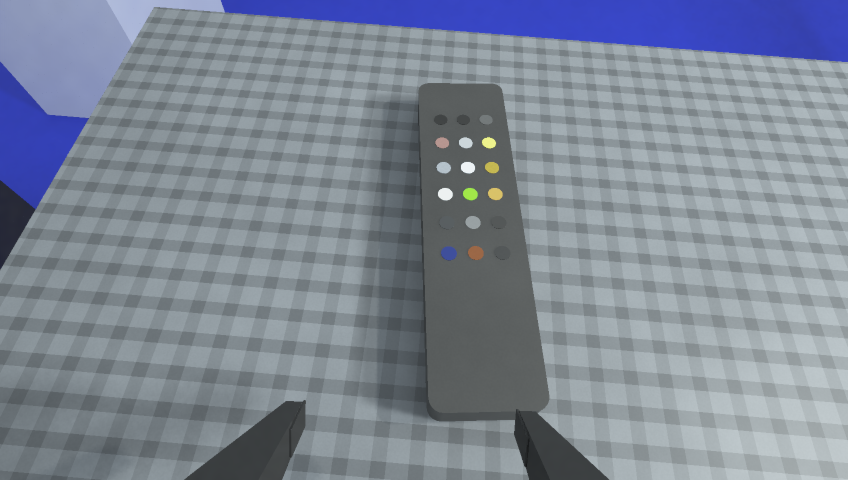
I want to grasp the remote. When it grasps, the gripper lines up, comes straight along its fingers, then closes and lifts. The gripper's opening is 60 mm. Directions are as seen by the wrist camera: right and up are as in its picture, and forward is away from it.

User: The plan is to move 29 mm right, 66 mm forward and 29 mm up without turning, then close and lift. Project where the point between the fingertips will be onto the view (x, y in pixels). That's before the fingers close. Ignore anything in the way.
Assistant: (483, 291)

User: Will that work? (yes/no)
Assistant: yes
